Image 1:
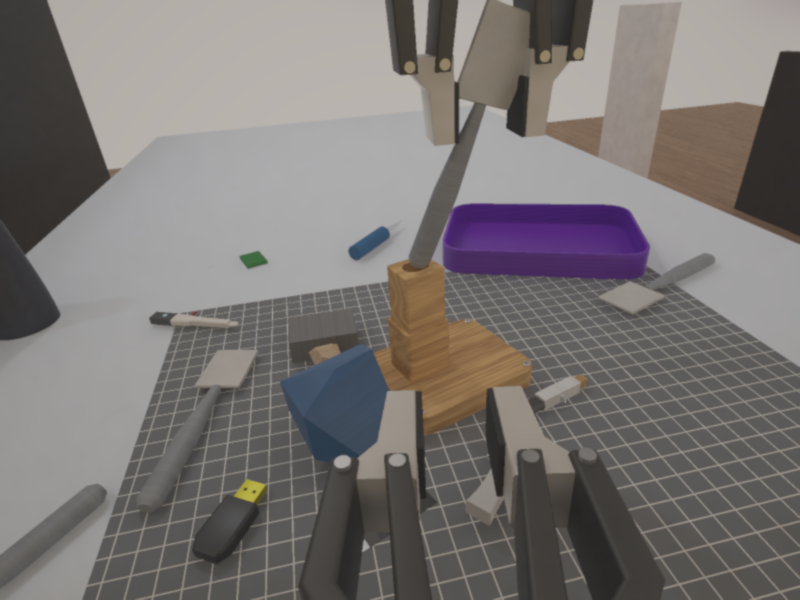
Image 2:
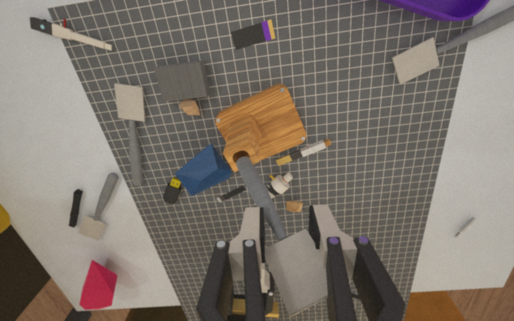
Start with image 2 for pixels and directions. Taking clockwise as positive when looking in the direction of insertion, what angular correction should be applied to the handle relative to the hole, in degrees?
-9°
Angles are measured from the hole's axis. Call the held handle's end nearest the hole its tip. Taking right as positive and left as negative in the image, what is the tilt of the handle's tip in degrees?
-21°
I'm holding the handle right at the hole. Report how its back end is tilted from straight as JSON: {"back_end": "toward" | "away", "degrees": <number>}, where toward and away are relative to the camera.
{"back_end": "away", "degrees": 3}
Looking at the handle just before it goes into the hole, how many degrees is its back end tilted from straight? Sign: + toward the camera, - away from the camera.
-3°
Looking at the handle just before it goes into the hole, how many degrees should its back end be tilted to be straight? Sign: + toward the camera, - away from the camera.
+3°
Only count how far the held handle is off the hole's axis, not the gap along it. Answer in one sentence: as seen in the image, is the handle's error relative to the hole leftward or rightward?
Its error is rightward.
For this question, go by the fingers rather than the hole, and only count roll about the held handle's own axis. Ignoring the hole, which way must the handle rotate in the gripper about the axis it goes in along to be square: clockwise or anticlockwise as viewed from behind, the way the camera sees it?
clockwise
